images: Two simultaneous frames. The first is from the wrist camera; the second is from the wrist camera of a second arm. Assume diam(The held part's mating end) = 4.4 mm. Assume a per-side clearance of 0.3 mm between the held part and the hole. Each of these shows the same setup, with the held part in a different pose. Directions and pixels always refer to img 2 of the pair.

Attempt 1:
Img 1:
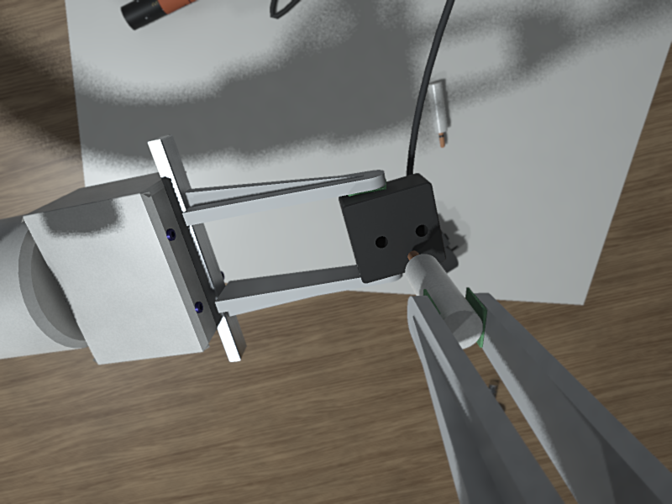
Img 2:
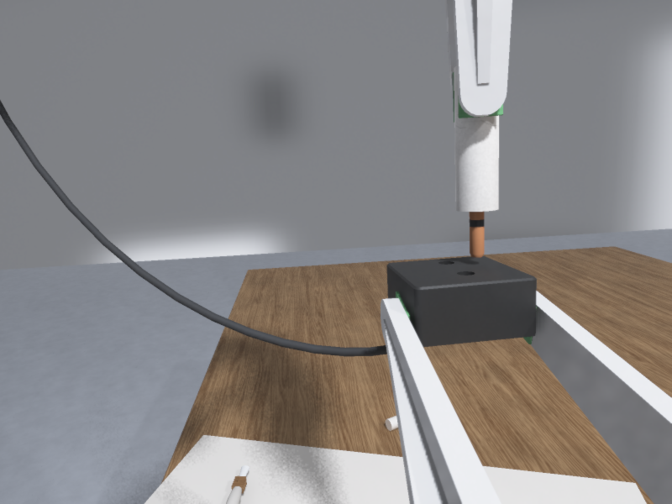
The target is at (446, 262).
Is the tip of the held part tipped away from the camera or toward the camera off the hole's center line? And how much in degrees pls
0 degrees

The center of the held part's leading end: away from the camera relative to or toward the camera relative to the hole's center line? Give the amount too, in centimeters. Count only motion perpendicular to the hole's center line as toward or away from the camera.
0.26 cm toward

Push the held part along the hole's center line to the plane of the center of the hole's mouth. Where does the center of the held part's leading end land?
(477, 264)

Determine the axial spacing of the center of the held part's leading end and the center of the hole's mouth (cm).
0.25

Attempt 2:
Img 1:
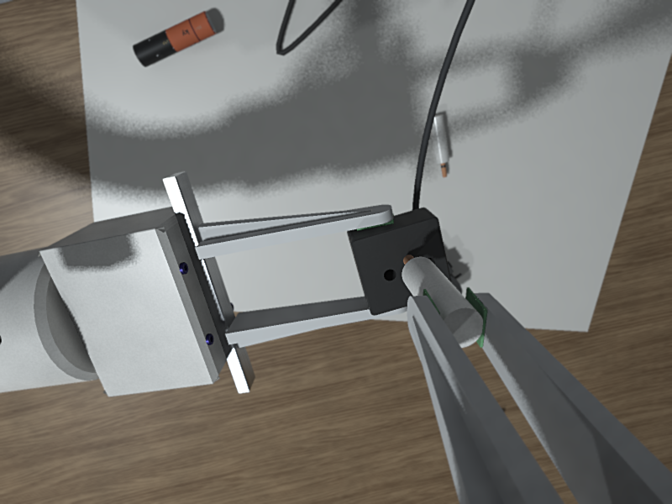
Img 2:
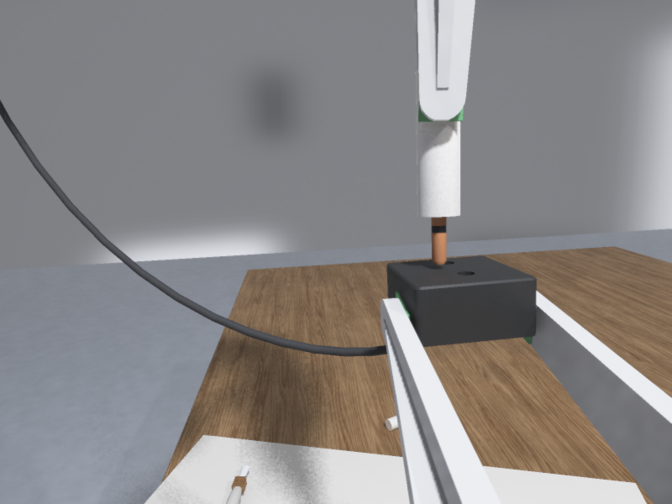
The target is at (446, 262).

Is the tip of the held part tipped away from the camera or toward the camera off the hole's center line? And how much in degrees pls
2 degrees toward

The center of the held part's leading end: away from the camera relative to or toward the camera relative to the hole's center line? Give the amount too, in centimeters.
0.91 cm toward

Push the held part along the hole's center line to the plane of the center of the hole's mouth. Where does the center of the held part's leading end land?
(439, 269)

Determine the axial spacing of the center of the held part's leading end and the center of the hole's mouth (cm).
0.17

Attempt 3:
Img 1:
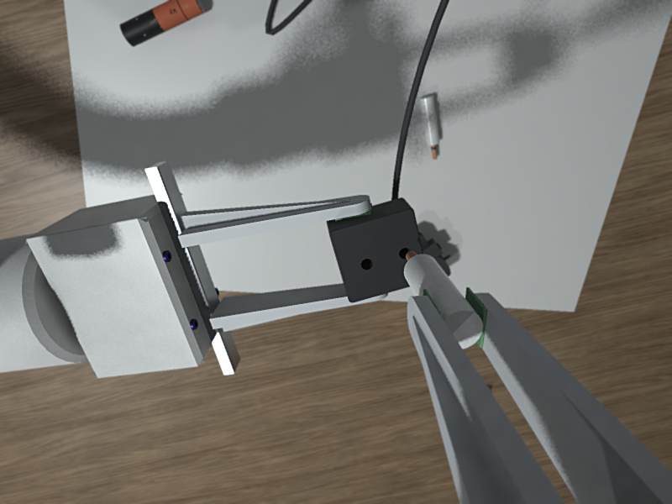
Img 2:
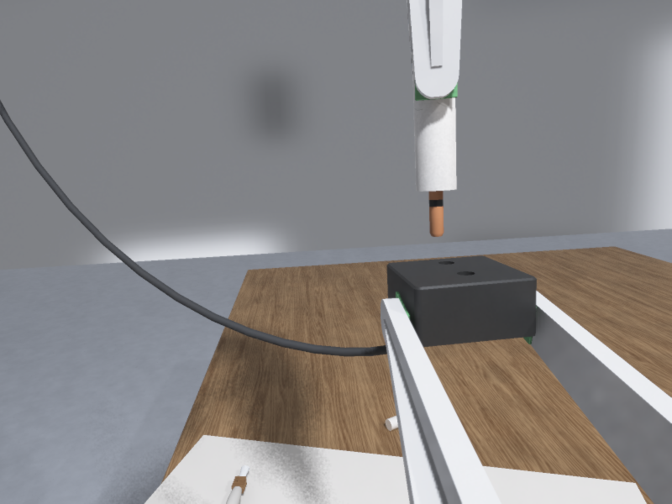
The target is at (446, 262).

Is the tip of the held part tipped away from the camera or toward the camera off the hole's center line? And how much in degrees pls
1 degree toward

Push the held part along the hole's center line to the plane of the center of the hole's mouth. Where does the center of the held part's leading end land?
(437, 262)

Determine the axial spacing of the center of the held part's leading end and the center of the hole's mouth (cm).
0.87

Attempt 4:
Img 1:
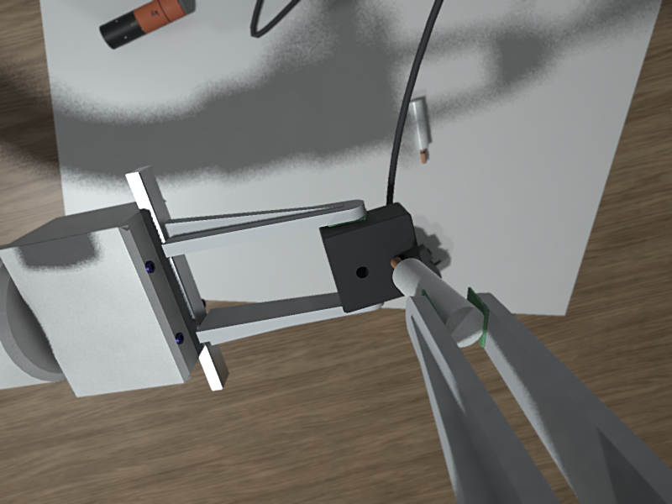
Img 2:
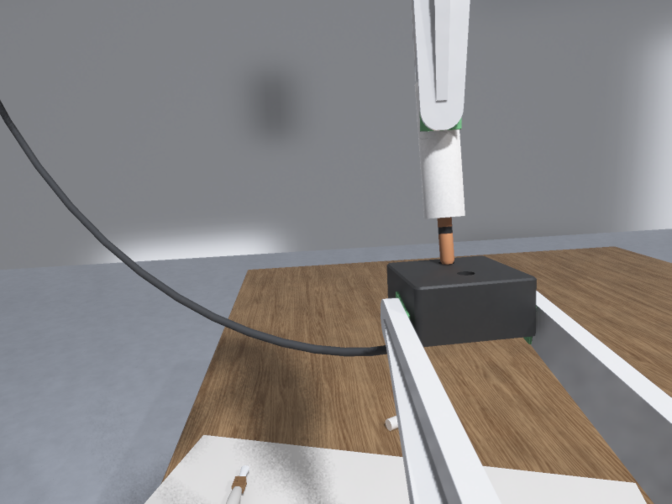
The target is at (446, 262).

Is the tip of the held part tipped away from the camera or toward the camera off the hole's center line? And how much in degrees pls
6 degrees toward

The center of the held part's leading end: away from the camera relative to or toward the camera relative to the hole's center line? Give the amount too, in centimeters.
0.28 cm toward

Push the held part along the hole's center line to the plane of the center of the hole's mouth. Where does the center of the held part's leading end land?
(447, 264)

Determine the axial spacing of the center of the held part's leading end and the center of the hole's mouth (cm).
0.03

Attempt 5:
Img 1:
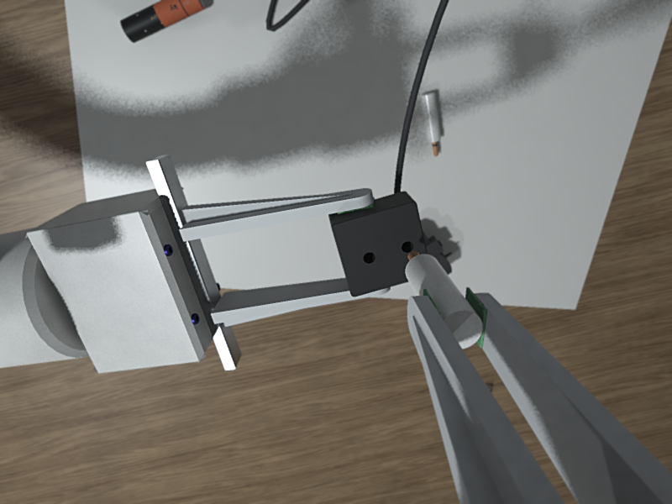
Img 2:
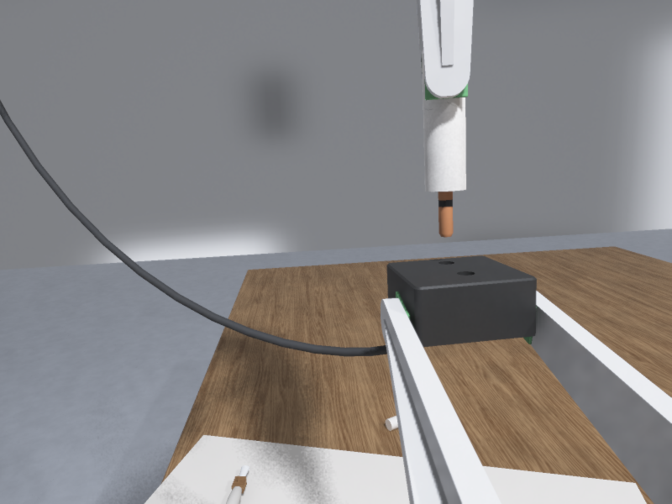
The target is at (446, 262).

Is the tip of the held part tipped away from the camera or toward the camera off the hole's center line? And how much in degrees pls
0 degrees

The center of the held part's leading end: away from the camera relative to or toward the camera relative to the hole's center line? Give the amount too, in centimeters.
0.00 cm

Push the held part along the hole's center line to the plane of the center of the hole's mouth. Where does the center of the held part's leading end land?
(446, 262)

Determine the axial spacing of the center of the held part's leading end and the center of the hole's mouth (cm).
0.85

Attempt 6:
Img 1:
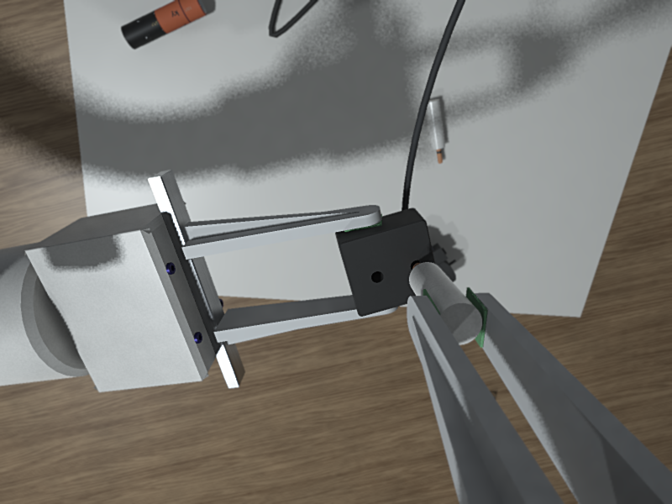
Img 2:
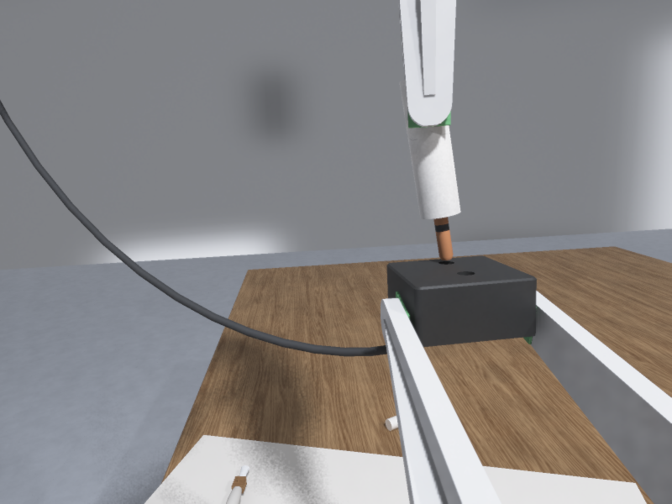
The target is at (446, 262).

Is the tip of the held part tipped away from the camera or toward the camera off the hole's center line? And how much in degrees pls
3 degrees away

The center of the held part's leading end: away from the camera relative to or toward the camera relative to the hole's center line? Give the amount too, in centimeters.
0.02 cm away

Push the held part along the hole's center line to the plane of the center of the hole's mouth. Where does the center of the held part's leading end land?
(446, 262)

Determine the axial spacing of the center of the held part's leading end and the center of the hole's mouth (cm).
0.12
